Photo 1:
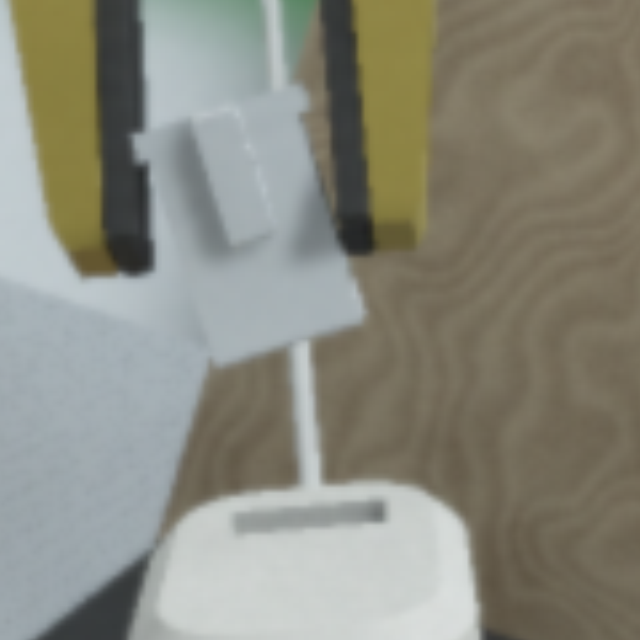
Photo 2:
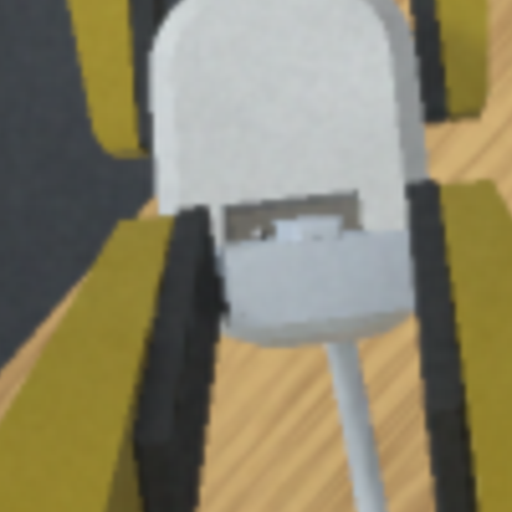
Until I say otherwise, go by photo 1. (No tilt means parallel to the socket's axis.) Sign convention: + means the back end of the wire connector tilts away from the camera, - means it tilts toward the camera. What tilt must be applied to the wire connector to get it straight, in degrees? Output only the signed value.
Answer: -8.1
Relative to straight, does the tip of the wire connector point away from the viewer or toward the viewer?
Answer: toward
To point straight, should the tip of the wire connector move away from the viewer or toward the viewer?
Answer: away
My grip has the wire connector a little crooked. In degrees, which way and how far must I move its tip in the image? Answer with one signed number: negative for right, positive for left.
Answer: 11.8°
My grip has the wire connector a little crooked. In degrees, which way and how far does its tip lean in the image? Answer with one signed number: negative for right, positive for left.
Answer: -11.8°
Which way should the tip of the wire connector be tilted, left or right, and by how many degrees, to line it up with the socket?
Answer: Left, 11.8 degrees
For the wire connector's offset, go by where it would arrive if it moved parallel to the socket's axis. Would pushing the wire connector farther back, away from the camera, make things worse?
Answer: Yes
